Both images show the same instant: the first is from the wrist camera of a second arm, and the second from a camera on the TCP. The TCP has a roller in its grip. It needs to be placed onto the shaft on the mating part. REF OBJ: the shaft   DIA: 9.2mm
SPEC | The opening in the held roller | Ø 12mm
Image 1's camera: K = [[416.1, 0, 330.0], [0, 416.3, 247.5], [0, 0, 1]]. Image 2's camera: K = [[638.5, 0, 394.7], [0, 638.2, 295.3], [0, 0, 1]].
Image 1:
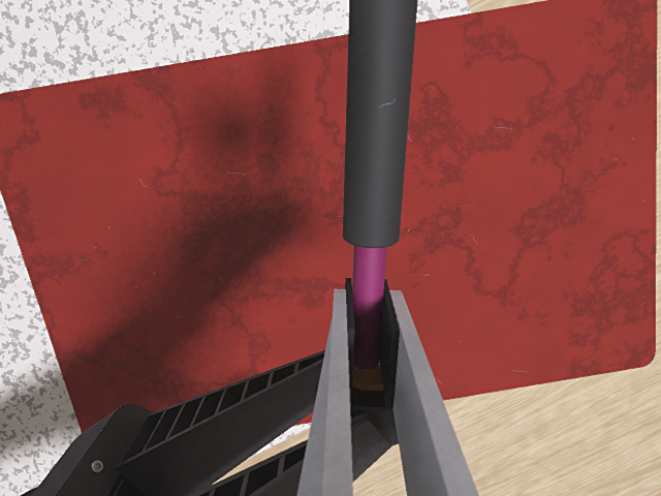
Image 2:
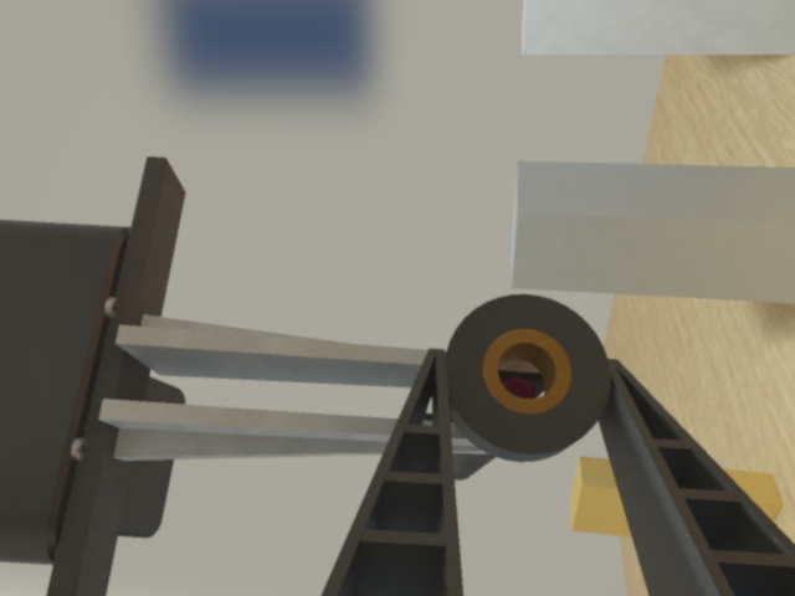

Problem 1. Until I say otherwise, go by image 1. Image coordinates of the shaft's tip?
(364, 362)

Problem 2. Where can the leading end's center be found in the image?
(369, 373)

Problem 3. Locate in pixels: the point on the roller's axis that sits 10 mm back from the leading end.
(368, 400)

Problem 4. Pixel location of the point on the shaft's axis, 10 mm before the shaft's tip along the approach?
(362, 388)

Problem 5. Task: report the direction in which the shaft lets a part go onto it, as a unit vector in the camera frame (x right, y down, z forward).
[0.02, -0.94, -0.34]

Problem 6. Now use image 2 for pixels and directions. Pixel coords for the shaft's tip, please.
(518, 397)

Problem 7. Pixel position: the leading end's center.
(517, 385)

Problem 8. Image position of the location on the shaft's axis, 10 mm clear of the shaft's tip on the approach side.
(527, 387)

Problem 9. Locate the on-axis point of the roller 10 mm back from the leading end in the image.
(524, 374)

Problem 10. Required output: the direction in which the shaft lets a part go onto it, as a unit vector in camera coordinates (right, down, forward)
[-0.02, 0.36, 0.93]

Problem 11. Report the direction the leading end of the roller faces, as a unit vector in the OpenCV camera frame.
[0.04, 0.37, 0.93]

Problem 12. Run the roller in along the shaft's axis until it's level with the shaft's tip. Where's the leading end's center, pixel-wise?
(514, 388)

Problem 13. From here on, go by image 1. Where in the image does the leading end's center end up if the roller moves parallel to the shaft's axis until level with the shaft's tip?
(370, 364)

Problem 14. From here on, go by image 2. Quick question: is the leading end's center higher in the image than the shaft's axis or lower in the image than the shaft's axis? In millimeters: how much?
Higher, 1.9 mm

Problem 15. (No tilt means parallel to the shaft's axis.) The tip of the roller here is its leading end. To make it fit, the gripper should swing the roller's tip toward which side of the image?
Left

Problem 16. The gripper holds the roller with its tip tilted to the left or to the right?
The tip is tilted to the right.

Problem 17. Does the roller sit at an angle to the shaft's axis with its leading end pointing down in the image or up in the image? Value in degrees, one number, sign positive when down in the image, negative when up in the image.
1

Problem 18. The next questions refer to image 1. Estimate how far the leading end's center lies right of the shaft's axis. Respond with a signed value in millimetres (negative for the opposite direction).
1.9

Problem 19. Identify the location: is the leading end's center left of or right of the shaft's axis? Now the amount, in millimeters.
Right, 1.9 mm
